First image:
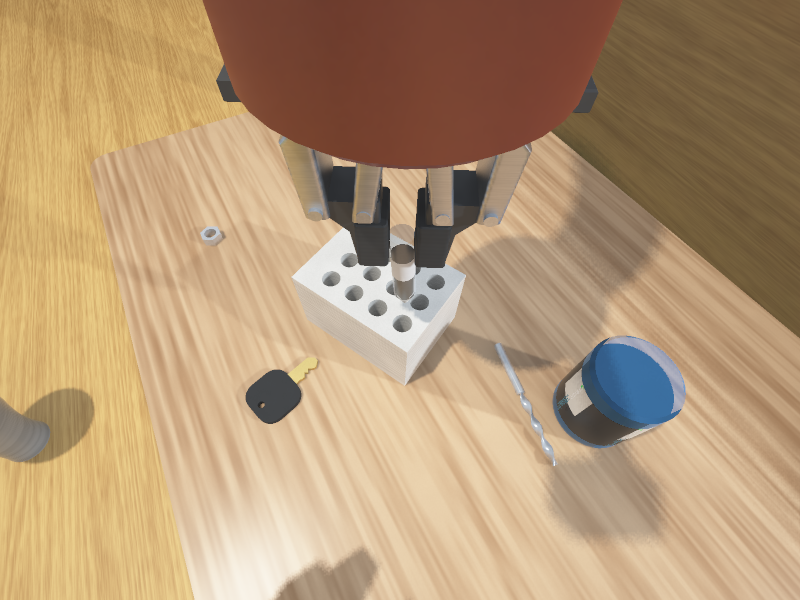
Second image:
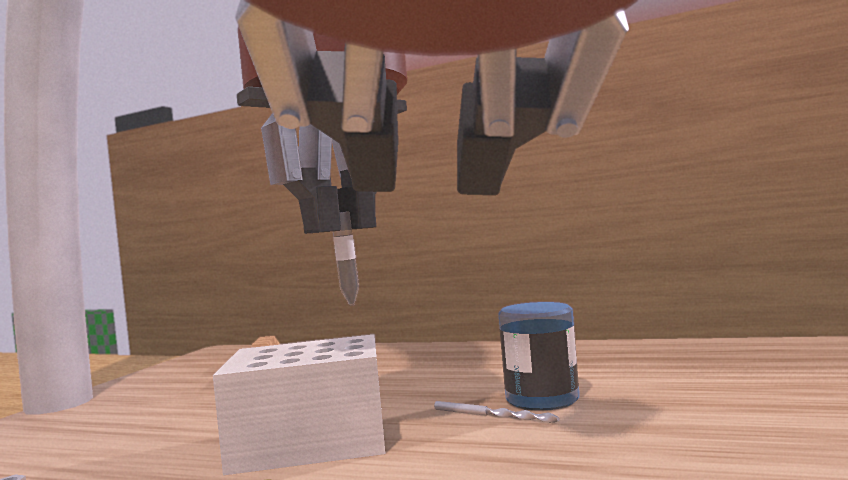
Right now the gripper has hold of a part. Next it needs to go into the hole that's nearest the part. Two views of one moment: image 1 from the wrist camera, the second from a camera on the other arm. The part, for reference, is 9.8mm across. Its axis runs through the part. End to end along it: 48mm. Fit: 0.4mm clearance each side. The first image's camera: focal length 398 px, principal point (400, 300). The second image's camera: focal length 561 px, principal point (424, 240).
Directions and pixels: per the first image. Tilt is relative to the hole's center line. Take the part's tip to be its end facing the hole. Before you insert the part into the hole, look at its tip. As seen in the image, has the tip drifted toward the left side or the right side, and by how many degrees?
The right side, 3 degrees

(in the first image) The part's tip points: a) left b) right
b

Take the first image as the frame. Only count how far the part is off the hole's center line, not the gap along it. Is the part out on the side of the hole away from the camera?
No

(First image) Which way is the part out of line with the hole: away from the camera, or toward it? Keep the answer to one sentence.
It is out of line toward the camera.

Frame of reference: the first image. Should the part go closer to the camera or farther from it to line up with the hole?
Farther
